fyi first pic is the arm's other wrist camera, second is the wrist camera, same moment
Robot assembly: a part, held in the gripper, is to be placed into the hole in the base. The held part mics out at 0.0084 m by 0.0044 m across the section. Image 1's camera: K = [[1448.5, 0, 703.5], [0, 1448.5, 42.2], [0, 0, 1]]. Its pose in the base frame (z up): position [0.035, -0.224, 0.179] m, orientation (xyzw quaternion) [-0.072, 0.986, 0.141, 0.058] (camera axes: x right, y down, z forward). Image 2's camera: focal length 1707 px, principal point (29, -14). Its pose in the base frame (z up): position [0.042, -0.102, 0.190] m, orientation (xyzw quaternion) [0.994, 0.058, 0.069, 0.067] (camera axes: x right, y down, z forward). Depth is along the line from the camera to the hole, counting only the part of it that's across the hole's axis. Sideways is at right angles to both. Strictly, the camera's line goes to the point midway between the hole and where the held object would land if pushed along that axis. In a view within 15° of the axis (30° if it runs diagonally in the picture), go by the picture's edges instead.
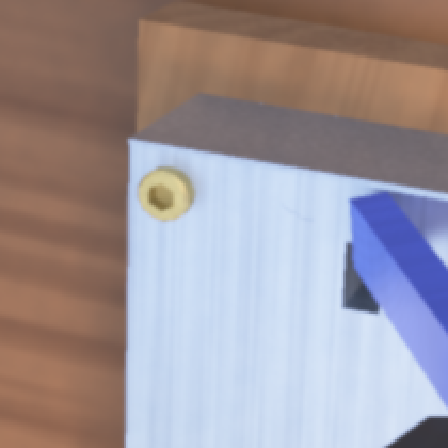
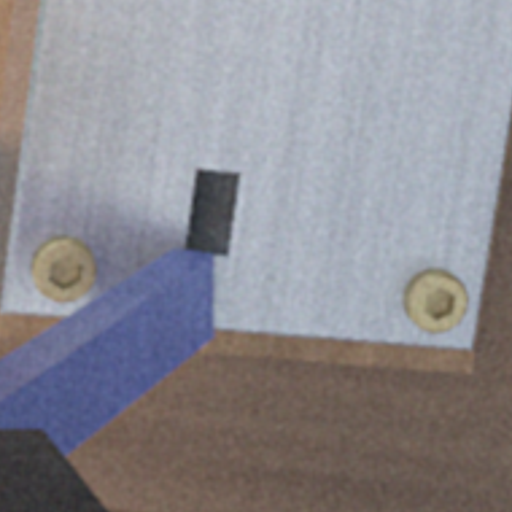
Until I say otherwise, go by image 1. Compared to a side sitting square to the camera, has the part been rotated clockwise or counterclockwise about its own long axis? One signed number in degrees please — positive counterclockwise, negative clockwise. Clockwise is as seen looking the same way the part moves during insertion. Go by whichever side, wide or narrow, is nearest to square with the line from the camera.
-28

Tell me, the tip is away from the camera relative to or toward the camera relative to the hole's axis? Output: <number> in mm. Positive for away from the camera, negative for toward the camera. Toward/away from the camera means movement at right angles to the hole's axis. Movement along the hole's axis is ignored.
-7.1

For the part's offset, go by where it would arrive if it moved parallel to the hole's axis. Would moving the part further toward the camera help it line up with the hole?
No

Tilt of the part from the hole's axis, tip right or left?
Left

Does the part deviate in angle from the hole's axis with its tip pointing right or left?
Left

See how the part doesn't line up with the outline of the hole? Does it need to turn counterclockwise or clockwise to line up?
clockwise

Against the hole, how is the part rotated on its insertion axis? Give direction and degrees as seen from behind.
Anticlockwise 7°

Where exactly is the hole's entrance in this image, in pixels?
(362, 278)

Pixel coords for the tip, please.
(370, 229)

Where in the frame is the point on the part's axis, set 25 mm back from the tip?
(436, 319)

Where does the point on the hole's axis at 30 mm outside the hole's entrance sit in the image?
(252, 408)

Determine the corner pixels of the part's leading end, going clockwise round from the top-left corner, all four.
(349, 198), (387, 191), (391, 259), (354, 266)

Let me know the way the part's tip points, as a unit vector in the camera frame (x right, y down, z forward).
[-0.46, -0.25, 0.85]

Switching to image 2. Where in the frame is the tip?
(193, 293)

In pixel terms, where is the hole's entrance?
(212, 212)

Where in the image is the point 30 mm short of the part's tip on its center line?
(56, 391)

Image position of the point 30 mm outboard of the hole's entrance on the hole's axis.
(297, 311)

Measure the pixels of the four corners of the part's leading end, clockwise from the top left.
(173, 248), (214, 254), (213, 338), (172, 331)

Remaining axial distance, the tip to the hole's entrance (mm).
2.4 mm

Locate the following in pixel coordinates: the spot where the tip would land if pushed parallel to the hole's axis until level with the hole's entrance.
(188, 285)

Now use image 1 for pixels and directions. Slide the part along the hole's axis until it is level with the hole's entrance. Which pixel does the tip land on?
(377, 221)
